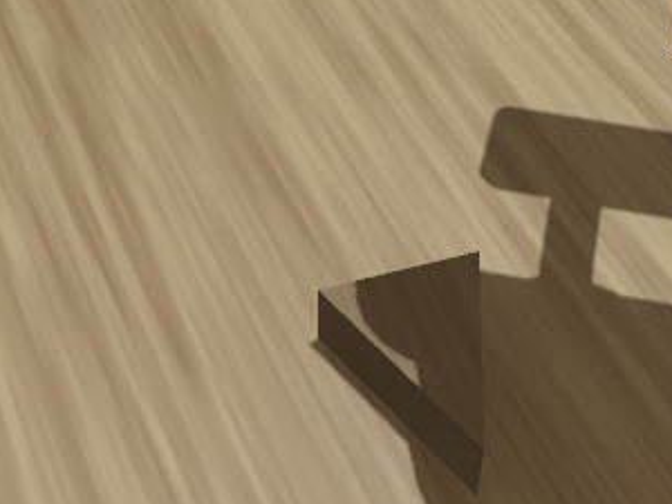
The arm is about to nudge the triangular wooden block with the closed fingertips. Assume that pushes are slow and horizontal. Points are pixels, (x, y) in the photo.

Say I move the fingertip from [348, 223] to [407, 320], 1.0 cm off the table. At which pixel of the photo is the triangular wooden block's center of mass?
[423, 350]

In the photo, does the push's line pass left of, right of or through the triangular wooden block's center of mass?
Through it

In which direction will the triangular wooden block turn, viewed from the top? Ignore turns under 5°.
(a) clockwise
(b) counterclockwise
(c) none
c
